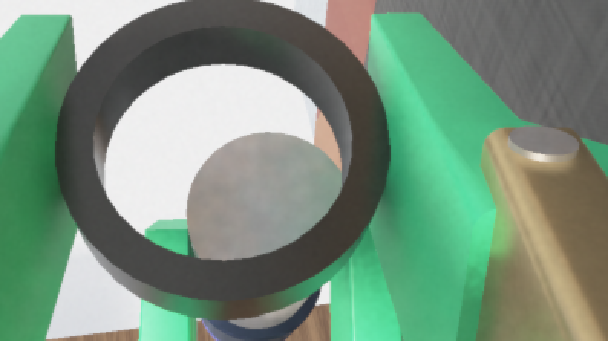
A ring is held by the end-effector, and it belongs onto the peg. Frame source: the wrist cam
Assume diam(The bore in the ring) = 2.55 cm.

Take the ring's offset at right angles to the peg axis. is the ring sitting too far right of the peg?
no
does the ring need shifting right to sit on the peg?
yes
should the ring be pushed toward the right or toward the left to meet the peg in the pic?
toward the right
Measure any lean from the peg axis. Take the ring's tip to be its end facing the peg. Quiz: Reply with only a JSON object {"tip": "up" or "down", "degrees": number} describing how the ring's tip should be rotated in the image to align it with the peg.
{"tip": "up", "degrees": 8}
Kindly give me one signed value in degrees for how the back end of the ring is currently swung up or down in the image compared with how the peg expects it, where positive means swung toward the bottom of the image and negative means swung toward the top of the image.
-8°
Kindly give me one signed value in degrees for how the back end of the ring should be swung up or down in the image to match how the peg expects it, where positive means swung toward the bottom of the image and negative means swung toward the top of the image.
+8°
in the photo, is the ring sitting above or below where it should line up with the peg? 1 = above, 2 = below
1
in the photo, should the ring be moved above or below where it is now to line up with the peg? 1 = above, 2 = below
2
